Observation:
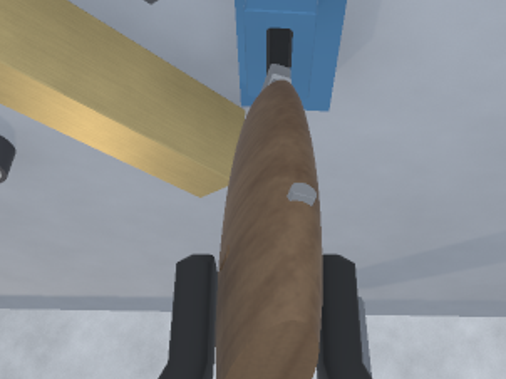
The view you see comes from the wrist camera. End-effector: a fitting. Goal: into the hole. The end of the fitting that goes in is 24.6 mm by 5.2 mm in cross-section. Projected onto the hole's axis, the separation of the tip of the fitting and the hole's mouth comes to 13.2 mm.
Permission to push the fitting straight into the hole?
No. Swing the fitting's back end 3° to the left and 26° further from the camera, pivoting on its tip. Turn it 17° anticlockwise, as seen from its back end. Move the fitting 2.5 mm to the right. Then guide it straight in.

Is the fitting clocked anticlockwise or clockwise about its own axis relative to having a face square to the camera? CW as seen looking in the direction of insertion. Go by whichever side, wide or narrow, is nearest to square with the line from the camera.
clockwise

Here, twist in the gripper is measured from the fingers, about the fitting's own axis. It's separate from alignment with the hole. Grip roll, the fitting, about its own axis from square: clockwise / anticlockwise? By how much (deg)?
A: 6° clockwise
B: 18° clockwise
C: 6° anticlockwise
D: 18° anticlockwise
B

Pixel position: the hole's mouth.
(278, 59)

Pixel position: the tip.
(267, 94)

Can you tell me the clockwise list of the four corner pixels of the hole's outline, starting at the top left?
(269, 29), (289, 30), (287, 85), (269, 84)

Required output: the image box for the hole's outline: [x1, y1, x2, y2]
[269, 29, 289, 85]

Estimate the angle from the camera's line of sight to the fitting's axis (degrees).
28°

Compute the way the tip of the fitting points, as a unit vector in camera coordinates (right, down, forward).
[0.00, -0.53, 0.85]

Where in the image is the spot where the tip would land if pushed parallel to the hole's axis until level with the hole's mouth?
(270, 58)

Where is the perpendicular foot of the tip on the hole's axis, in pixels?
(275, 94)

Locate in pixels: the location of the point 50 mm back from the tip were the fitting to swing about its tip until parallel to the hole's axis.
(251, 261)
